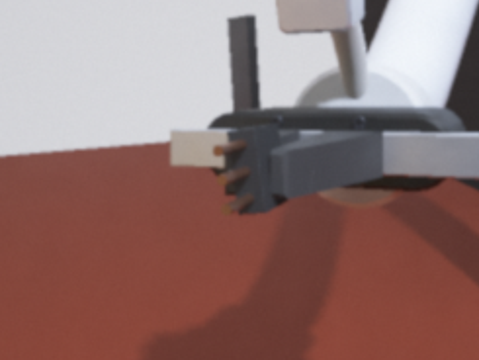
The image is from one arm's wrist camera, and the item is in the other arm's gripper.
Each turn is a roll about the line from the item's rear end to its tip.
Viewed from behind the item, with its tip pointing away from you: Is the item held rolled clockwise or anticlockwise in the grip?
Clockwise

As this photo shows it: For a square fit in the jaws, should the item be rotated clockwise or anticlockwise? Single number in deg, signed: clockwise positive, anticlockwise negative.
7

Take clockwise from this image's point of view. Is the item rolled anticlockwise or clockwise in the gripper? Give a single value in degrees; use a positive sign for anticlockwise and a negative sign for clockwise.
7

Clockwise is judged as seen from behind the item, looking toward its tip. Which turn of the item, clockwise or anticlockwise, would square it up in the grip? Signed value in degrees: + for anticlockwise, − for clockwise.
7
